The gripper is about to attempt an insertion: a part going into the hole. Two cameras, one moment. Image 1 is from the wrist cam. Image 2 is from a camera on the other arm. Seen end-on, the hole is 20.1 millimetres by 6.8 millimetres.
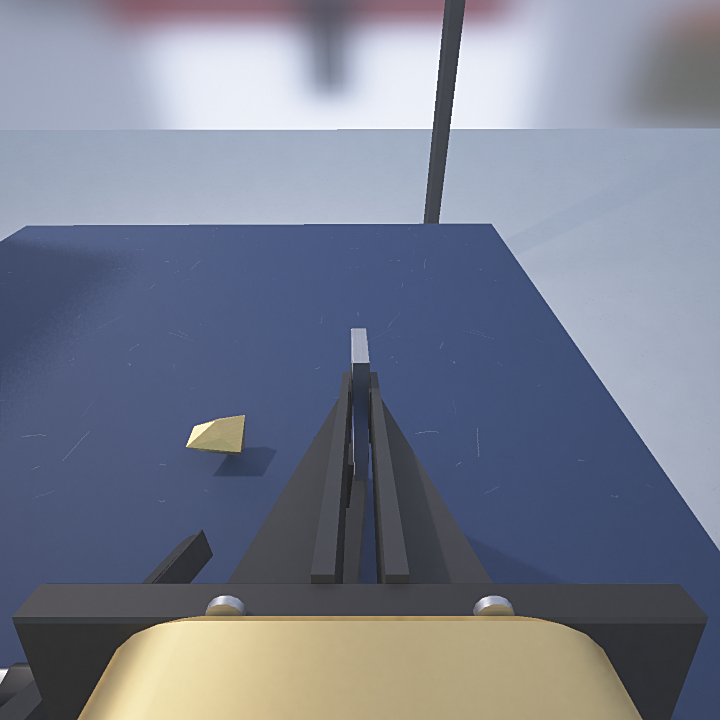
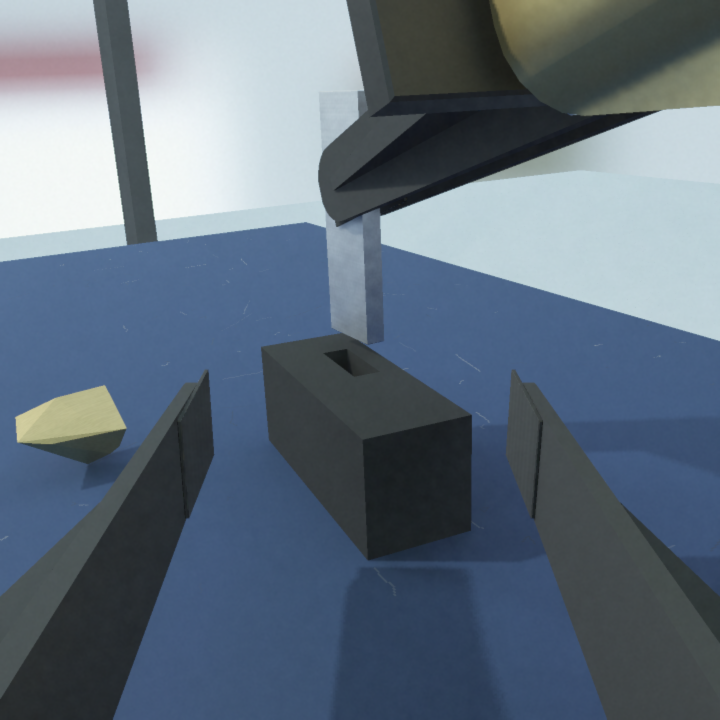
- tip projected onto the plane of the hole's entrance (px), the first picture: [359, 467]
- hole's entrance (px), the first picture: [343, 485]
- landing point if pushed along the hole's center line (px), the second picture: [357, 348]
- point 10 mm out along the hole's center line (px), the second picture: [348, 323]
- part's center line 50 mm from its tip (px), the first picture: [359, 369]
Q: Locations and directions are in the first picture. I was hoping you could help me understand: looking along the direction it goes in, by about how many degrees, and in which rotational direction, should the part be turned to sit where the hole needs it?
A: 7.3° clockwise
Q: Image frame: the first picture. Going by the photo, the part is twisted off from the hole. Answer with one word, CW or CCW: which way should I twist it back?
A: CW
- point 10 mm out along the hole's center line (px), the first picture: [342, 469]
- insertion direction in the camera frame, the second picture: [0.04, 0.94, 0.33]
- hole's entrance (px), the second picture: [350, 362]
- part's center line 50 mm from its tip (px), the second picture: [348, 135]
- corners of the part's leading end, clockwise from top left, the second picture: [331, 328], [347, 324], [384, 341], [367, 345]
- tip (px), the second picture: [357, 334]
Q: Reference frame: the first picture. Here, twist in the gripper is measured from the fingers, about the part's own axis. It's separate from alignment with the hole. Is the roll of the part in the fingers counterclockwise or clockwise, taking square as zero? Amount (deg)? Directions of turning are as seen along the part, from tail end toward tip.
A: counterclockwise, 2.5°
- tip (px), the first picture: [359, 462]
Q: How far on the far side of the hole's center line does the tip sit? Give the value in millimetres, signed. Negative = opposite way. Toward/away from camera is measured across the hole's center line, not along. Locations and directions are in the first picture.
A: 8.1
